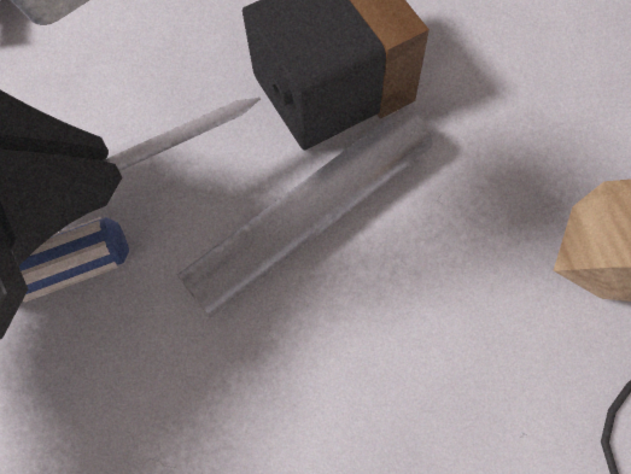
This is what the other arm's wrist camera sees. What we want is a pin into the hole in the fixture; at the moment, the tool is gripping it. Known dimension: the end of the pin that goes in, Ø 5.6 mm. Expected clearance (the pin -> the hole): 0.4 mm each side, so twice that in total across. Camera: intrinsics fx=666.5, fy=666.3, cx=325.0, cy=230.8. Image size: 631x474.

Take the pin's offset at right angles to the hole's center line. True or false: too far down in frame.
False

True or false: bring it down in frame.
True

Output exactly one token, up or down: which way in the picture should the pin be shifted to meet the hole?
down
